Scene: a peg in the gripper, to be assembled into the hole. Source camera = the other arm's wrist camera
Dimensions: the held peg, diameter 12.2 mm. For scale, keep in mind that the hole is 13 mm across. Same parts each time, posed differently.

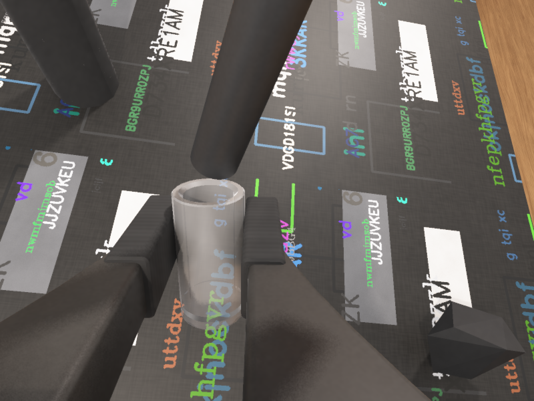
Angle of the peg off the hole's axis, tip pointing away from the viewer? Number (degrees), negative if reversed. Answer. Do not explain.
31

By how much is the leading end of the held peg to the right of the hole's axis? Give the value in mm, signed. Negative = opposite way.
1.8

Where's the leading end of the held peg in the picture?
[214, 160]

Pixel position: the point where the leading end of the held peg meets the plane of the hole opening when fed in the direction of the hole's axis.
[215, 187]

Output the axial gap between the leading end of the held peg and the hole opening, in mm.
7.3 mm

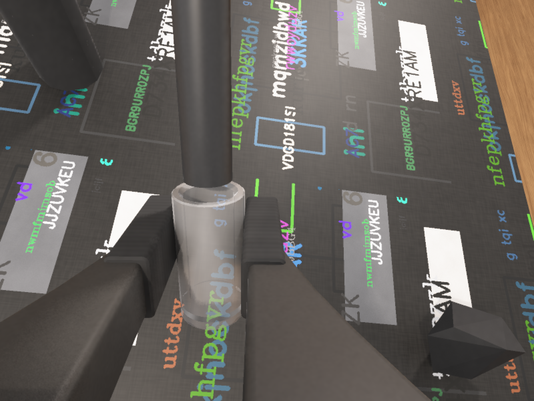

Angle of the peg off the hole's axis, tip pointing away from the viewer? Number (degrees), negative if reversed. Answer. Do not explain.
0

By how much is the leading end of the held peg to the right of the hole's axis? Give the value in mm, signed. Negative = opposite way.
0.0

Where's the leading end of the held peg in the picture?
[208, 178]

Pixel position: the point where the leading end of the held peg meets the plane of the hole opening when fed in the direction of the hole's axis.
[208, 190]

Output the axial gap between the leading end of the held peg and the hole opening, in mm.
3.2 mm

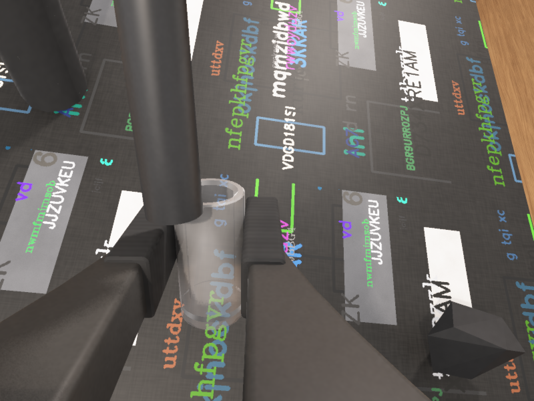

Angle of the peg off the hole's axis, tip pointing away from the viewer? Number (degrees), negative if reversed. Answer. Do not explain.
-2

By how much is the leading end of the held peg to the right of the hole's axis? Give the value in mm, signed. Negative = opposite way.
-8.0

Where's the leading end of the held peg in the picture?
[174, 212]

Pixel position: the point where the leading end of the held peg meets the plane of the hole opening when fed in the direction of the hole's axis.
[175, 215]

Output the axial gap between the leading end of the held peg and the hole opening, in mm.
0.8 mm

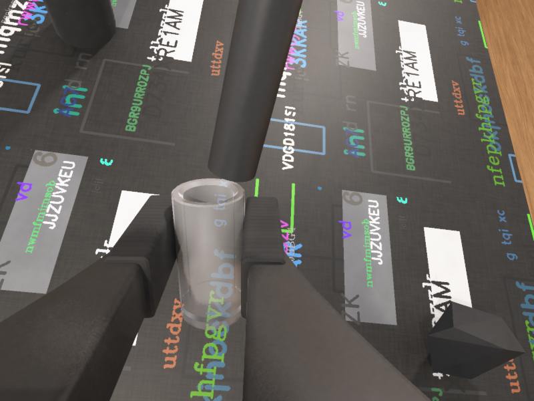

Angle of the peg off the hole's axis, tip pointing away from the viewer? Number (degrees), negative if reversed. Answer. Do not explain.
10

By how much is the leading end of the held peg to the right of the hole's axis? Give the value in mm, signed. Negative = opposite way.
6.0

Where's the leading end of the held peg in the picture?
[231, 169]

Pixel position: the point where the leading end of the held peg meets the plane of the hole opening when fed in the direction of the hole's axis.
[232, 189]

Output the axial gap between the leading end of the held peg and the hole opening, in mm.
5.4 mm

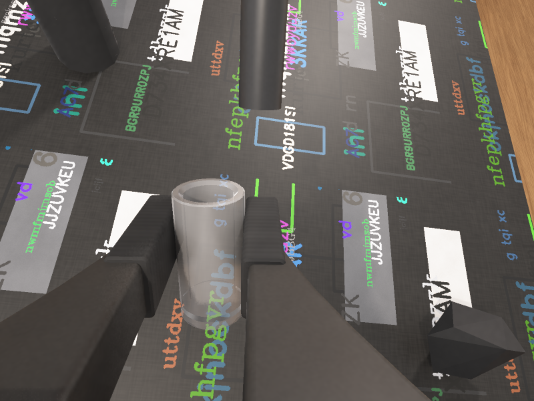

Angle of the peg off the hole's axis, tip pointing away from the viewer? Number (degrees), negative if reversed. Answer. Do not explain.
-1

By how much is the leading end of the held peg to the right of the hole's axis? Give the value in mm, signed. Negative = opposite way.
13.9

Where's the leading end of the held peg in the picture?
[259, 106]

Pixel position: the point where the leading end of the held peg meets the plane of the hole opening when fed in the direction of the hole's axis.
[258, 165]

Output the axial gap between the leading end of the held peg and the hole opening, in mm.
17.7 mm

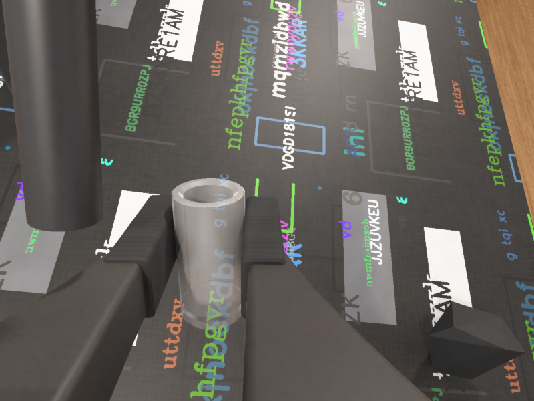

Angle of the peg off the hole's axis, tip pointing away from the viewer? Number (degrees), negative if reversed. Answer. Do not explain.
-2

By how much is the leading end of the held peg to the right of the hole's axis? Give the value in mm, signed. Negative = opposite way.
-29.1

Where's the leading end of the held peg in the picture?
[66, 217]

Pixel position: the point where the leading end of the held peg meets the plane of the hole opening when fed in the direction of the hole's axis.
[71, 241]

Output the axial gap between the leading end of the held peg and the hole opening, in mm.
5.1 mm

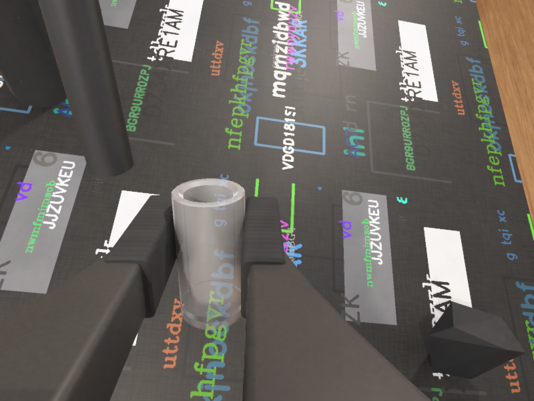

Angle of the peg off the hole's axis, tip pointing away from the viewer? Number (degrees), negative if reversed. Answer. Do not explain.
9

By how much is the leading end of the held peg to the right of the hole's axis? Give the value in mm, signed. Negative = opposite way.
-24.3

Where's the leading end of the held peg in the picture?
[111, 166]

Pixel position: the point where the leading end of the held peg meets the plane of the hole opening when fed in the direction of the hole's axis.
[112, 170]

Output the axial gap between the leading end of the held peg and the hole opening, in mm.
1.2 mm
